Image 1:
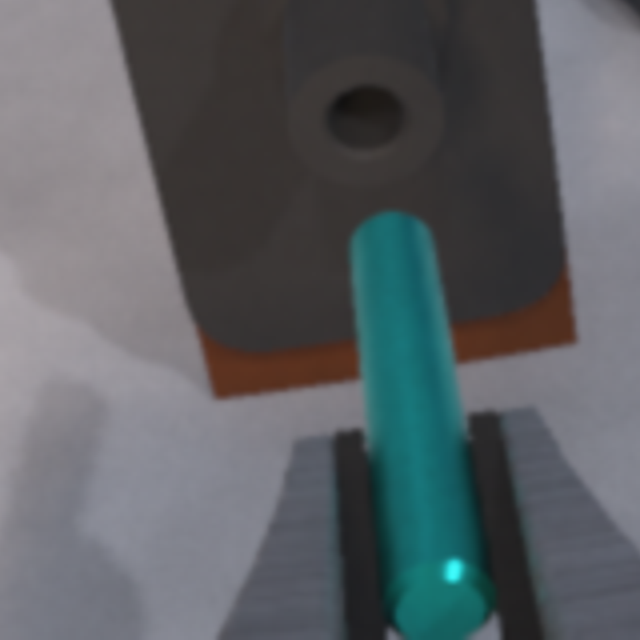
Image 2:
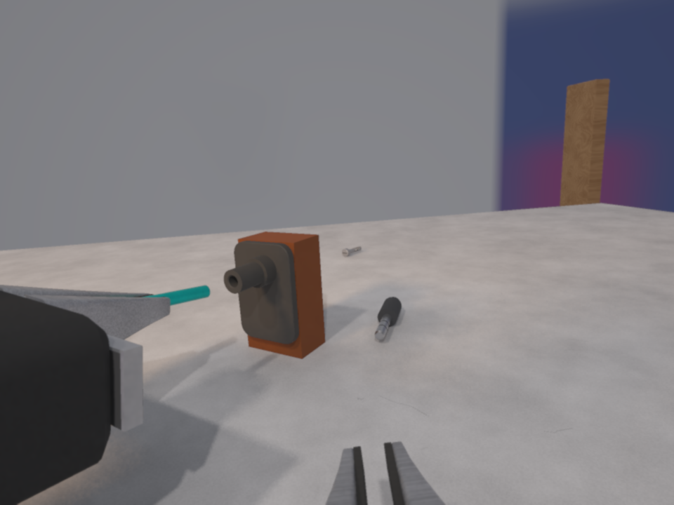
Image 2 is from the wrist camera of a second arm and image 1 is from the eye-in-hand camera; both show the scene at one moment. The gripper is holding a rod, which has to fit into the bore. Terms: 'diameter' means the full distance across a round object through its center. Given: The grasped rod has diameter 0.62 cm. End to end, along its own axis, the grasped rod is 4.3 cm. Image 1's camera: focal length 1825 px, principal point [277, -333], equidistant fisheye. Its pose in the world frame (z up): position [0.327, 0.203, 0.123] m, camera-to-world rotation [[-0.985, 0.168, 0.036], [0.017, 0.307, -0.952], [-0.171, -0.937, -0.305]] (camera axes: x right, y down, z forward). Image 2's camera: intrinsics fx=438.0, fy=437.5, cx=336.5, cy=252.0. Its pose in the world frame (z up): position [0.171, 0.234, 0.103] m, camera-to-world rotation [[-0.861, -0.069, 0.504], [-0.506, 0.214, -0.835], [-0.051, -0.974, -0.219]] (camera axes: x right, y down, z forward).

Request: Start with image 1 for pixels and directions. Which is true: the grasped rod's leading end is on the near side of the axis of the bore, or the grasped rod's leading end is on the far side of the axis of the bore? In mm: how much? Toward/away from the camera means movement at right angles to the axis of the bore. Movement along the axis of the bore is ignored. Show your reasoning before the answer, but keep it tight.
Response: Image 1: tip at [391, 244], bore at [366, 122]
Image 2: tip at [206, 291], bore at [232, 281]
Let g be the gap along the axis, d the offset away from image 1's camera, and s the offset to the right in image 1
s ≈ 0.8 mm
In image 1 it looks 9.4 mm out along the axis: 0.54 g + 0.84 d = 9.4
In image 2 it looks -0.3 mm across the axis (down is positive): 0.91 d + 0.41 s = -0.3
Solving: g = 18.5 mm, d = -0.7 mm
=> Near side, 0.7 mm
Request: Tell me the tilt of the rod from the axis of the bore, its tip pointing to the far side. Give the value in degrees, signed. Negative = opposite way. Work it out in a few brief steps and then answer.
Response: If it were straight, the rod would be seen about 36° from end-on
It's seen about 29° from end-on
Its rear end leans 36 - 29 = 7° to the near side, so its tip points to the far side
=> 7
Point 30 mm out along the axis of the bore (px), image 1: [392, 349]
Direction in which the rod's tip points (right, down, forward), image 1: [-0.01, -0.18, 0.98]
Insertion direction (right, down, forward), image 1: [-0.02, -0.31, 0.95]
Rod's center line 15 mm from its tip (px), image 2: [181, 296]
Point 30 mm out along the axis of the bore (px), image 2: [187, 299]
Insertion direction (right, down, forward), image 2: [0.51, -0.21, 0.84]
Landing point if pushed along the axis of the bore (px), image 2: [233, 280]
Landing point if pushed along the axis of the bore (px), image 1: [375, 114]
